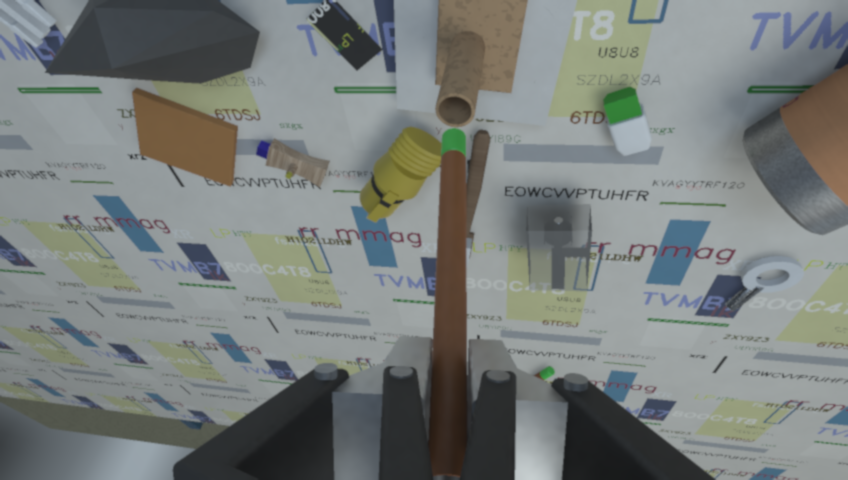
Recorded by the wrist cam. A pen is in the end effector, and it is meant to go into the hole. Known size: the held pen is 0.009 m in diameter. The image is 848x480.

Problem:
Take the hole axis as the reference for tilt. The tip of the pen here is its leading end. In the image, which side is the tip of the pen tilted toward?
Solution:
Left

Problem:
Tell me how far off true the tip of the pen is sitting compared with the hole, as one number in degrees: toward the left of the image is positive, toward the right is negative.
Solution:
6°

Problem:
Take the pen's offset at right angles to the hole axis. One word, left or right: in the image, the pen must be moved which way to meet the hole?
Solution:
left

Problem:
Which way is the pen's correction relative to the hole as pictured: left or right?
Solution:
Left

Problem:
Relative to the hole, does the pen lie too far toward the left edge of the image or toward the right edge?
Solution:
It lies too far toward the right edge.
